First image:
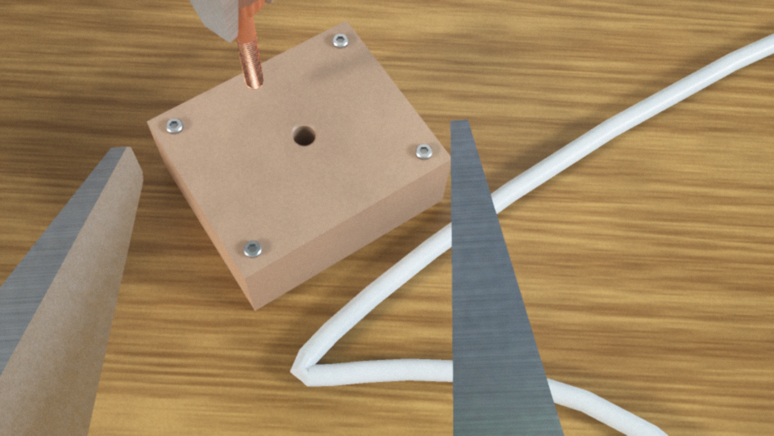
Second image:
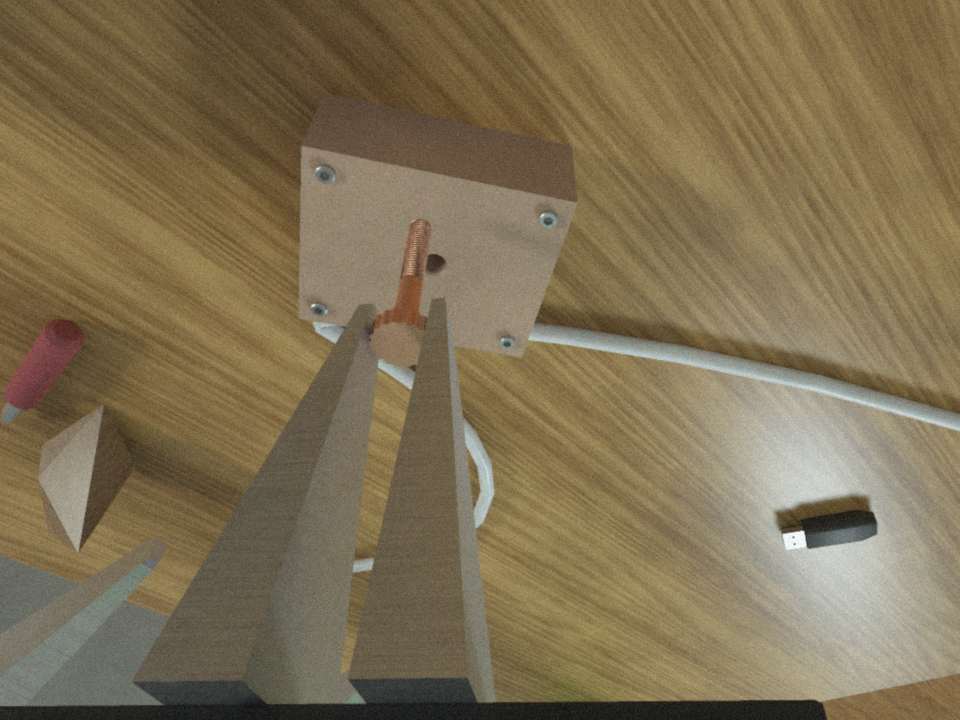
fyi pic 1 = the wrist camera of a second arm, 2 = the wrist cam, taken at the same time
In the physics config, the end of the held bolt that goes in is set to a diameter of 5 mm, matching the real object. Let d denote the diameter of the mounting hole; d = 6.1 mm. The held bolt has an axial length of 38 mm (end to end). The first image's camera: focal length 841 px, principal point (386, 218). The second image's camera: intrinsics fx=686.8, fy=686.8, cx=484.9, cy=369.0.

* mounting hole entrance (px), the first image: (304, 134)
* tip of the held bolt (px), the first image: (254, 81)
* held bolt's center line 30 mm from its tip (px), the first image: (241, 9)
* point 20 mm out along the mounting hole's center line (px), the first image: (300, 94)
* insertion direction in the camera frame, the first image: [-0.04, 0.41, 0.91]
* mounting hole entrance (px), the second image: (434, 264)
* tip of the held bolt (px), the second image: (420, 227)
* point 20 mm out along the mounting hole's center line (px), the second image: (426, 318)
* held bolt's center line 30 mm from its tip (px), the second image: (405, 316)
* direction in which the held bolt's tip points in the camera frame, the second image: [0.03, -0.73, 0.69]
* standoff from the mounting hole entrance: 8.1 mm
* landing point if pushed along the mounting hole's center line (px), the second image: (424, 206)
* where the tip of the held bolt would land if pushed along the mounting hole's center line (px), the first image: (257, 98)

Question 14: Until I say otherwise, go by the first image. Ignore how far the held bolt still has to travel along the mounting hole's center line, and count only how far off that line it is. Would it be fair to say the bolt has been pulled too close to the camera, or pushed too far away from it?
pushed

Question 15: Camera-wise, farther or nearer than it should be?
Farther

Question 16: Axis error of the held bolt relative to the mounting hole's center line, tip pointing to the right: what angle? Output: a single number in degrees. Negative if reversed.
0.0

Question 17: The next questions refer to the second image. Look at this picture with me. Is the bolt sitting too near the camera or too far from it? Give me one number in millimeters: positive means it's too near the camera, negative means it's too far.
+16.5 mm
